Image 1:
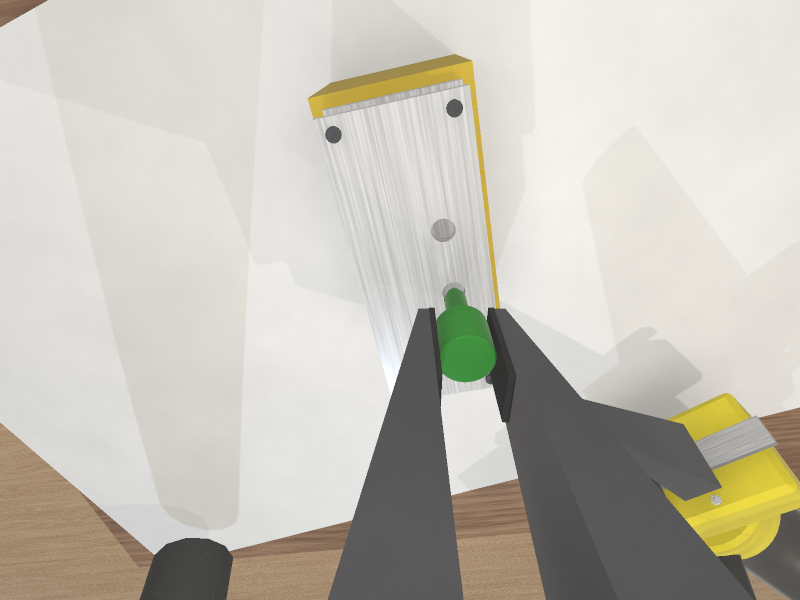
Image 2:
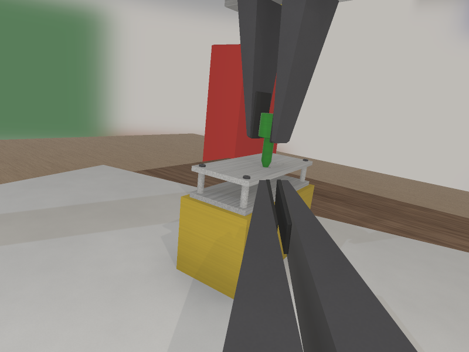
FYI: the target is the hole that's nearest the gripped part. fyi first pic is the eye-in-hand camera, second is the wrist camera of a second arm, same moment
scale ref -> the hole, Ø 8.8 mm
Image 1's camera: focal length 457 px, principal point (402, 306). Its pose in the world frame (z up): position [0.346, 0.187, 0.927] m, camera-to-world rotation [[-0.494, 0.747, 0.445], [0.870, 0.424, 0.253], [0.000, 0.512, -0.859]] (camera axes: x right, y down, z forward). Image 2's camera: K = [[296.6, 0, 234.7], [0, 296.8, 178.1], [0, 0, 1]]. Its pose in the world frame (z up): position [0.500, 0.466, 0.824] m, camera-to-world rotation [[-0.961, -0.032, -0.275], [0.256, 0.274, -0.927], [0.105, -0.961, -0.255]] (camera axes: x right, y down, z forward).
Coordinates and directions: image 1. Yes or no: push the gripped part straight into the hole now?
Yes. It's lined up and straight, so guide it straight in.
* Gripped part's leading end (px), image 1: (453, 292)
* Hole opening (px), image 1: (453, 292)
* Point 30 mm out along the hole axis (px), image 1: (462, 336)
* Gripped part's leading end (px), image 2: (265, 166)
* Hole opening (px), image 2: (265, 167)
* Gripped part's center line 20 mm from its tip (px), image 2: (268, 142)
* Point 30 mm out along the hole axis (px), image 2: (270, 130)
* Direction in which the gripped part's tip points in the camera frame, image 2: [-0.11, 0.96, 0.25]
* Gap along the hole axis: 0.2 mm
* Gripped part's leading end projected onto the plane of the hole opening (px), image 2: (265, 167)
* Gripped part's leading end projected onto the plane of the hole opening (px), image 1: (453, 292)
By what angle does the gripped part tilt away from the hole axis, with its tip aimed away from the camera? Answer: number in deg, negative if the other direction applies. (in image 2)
0
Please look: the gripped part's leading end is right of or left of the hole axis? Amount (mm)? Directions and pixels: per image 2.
0.0 mm
